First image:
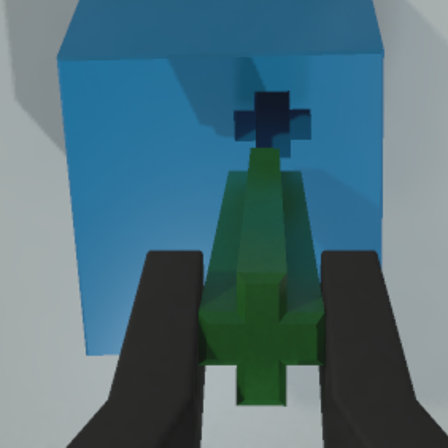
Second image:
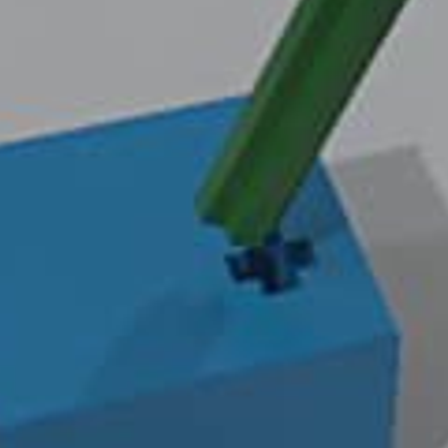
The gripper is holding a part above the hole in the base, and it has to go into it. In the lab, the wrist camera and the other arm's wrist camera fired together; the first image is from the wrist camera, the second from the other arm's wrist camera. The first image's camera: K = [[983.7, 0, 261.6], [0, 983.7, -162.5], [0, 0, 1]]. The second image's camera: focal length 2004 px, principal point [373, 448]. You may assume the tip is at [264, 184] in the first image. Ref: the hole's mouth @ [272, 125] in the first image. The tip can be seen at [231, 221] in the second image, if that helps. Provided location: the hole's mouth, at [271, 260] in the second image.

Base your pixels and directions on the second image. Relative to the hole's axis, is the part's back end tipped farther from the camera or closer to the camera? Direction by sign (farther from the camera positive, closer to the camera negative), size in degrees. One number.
+7

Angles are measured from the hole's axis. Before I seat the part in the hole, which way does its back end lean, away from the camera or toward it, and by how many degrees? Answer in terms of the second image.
Away from the camera, by 7 degrees.

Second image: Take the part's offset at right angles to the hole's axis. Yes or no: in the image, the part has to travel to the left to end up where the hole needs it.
No

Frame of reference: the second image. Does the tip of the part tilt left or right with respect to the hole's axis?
left

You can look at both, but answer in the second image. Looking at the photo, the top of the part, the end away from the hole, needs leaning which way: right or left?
left
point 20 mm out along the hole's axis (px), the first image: [273, 191]
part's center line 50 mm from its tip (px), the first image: [263, 261]
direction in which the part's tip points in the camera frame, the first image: [0.01, 0.14, 0.99]
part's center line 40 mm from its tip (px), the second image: [336, 30]
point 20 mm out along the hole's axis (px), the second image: [271, 174]
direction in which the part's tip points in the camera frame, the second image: [-0.44, 0.64, 0.63]
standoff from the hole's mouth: 9.5 mm
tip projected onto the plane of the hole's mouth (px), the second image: [232, 261]
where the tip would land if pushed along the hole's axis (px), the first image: [264, 153]

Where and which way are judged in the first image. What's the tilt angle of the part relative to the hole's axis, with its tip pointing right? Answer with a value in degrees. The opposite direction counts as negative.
0
